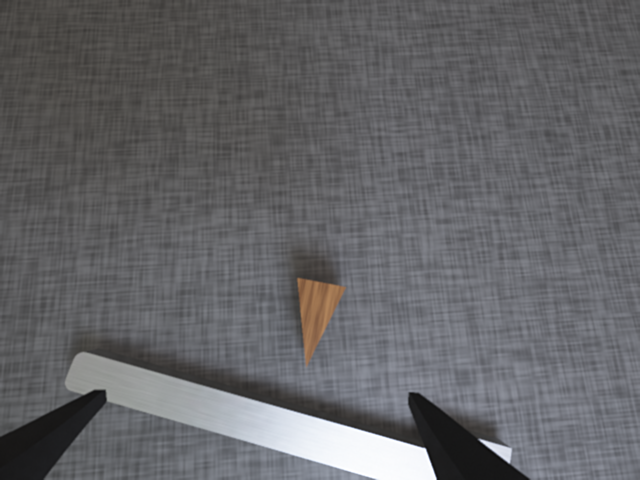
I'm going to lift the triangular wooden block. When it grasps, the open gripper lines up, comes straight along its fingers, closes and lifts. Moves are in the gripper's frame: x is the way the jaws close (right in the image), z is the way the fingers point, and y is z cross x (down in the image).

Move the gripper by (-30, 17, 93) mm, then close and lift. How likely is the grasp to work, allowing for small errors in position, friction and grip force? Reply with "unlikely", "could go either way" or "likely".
unlikely
